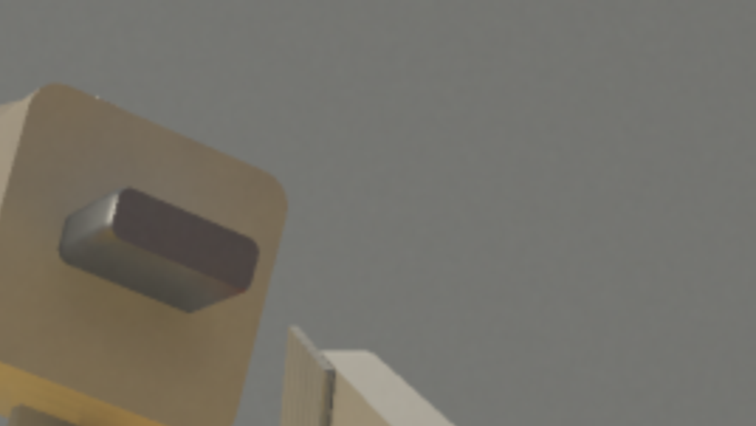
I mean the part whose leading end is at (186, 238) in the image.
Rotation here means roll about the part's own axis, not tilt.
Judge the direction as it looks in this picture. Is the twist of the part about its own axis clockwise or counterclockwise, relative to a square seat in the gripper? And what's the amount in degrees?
13° clockwise

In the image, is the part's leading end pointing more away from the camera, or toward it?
toward
